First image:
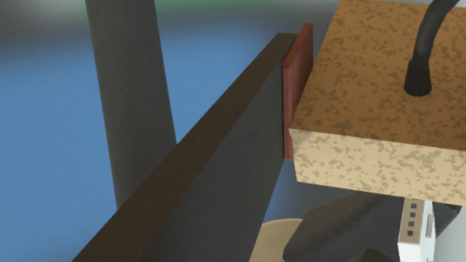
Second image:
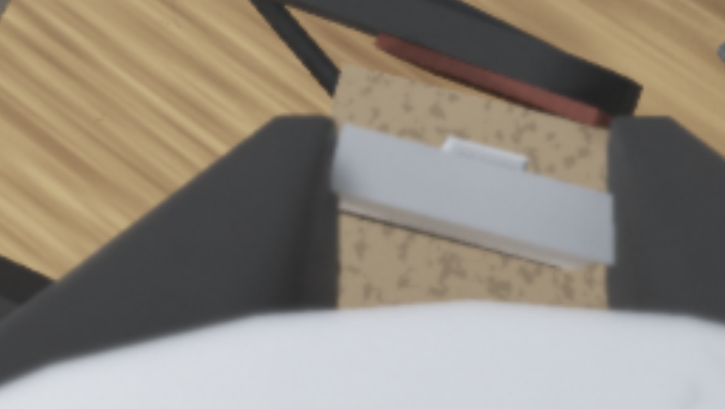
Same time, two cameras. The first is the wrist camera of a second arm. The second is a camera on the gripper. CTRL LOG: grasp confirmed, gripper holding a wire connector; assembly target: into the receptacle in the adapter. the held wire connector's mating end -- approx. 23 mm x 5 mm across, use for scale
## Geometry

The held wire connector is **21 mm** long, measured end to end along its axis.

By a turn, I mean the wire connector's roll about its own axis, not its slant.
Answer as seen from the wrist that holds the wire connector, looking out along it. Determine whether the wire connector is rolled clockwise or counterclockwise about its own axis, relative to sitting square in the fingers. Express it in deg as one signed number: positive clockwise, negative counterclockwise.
+14
